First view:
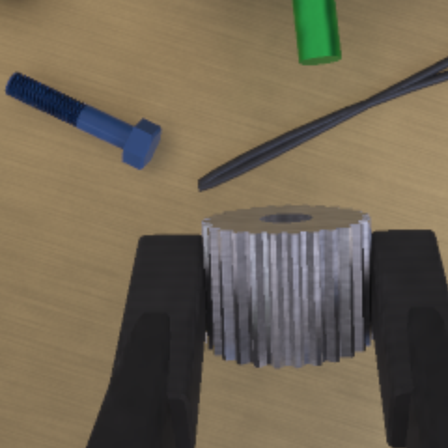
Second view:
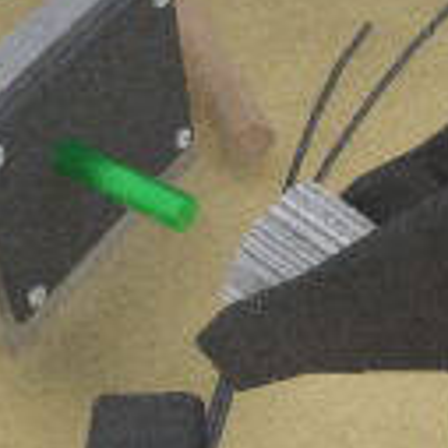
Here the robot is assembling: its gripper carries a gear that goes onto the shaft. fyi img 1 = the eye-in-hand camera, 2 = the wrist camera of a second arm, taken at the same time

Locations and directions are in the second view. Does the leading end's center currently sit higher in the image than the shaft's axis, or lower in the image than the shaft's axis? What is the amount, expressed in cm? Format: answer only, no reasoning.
Higher, 0.2 cm
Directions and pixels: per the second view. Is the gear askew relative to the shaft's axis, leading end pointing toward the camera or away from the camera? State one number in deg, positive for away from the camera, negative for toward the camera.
-6
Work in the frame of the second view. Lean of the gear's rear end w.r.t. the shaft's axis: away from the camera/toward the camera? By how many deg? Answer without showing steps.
Away, 6°
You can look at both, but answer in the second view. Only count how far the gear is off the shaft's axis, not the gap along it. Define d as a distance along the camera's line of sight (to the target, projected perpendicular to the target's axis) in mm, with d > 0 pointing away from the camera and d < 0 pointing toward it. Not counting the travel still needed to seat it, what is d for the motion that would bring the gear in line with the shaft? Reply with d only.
20
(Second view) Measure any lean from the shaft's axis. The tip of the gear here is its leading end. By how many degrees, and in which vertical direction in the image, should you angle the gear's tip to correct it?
9° down
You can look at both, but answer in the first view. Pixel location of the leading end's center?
[286, 218]
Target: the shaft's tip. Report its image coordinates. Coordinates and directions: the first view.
[320, 60]
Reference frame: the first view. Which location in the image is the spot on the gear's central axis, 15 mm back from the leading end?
[289, 312]
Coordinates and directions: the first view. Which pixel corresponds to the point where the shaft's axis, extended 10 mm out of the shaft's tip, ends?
[326, 116]
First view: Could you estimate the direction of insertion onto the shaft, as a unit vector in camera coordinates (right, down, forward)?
[-0.11, -0.99, 0.05]
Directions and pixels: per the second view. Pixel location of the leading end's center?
[269, 242]
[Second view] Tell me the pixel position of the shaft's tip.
[186, 214]
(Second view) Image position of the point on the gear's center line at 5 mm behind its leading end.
[291, 258]
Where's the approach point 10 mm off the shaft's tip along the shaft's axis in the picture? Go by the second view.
[228, 235]
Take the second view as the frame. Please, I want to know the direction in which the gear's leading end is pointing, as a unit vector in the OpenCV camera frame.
[-0.79, -0.56, 0.24]
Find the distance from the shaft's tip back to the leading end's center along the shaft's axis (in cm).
2.7 cm
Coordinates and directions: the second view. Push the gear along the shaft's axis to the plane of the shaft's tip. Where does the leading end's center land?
[146, 183]
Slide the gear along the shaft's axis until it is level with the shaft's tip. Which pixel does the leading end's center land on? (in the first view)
[267, 45]
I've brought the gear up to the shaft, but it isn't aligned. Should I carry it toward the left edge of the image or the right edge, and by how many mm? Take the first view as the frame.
The right edge, 9 mm
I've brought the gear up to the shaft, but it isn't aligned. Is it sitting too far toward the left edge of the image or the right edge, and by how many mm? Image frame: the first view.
The left edge, 9 mm
